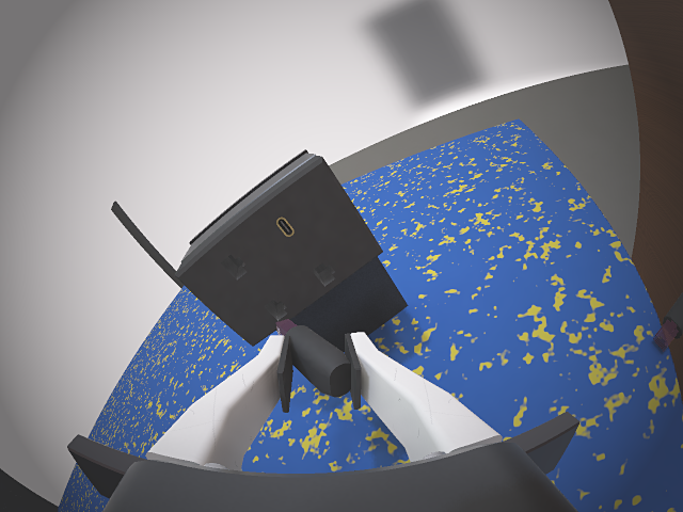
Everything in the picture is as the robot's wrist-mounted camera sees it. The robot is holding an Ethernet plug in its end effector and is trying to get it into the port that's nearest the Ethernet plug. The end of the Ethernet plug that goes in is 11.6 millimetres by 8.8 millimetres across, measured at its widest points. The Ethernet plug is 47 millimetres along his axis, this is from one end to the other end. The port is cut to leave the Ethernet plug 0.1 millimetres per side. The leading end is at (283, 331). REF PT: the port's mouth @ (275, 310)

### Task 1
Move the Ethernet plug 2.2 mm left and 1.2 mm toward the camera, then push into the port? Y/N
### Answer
No. Tilt the Ethernet plug's back end 20 degrees left and 11 degrees away from the camera, pivoting on its leading end. Twist it 35 degrees counterclockwise, as seen from its back end. Then make that move, and guide it straight in.
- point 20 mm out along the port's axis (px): (279, 333)
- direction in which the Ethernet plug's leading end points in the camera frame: [-0.58, -0.14, 0.80]
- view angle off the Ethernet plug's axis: 33 degrees
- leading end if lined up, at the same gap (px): (278, 330)
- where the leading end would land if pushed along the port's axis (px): (280, 311)
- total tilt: 22 degrees
